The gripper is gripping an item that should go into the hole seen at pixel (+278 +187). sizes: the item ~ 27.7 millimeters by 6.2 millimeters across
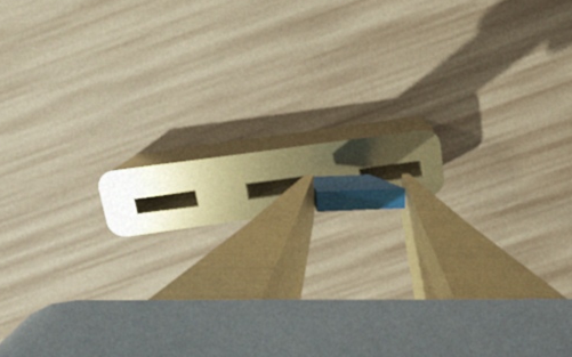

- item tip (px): (338,182)
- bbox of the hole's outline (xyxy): [246, 176, 309, 198]
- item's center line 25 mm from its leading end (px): (345,187)
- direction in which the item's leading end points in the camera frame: [-0.15, 0.09, 0.98]
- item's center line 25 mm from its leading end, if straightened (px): (335,204)
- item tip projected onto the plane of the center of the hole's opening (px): (339,173)

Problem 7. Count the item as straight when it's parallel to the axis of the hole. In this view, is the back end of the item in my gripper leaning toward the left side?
No

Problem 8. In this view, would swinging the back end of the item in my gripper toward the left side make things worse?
No

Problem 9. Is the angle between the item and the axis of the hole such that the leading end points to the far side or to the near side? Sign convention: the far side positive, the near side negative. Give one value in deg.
16.8

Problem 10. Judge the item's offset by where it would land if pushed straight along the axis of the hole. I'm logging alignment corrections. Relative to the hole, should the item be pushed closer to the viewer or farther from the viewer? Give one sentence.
It should be pushed farther from the viewer.

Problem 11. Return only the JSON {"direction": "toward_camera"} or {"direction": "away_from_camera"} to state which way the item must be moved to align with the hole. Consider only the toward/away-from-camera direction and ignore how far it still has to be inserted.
{"direction": "away_from_camera"}

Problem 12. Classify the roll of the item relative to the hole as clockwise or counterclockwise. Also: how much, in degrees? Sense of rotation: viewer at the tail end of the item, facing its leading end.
7.8° clockwise

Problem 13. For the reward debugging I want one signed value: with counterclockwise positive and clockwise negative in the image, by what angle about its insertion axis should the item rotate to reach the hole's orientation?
7.8°
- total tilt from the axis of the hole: 17.3°
